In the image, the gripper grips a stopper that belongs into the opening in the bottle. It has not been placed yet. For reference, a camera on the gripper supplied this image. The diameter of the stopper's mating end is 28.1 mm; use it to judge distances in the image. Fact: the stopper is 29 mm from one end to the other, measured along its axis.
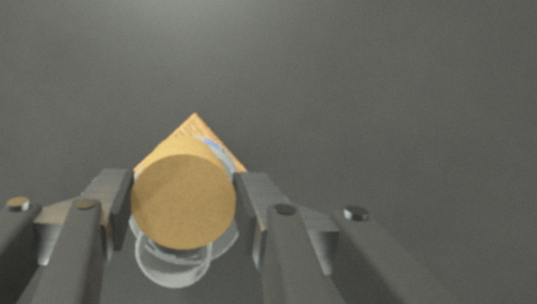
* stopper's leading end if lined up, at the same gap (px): [169, 264]
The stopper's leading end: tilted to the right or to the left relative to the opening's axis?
left
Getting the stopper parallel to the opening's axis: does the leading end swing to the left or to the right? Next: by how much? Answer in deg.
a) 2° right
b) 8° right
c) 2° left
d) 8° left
b
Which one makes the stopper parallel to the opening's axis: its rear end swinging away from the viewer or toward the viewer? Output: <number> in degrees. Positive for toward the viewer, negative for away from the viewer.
9
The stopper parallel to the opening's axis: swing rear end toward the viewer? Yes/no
yes
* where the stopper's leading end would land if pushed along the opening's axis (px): [185, 163]
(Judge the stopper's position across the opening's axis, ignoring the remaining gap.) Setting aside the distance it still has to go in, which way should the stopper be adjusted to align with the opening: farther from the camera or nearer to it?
Farther
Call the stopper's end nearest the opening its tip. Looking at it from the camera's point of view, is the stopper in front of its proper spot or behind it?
front
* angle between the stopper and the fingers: 0°
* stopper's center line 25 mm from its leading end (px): [182, 198]
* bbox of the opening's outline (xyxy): [138, 219, 207, 285]
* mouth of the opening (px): [172, 252]
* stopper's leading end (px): [182, 168]
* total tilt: 12°
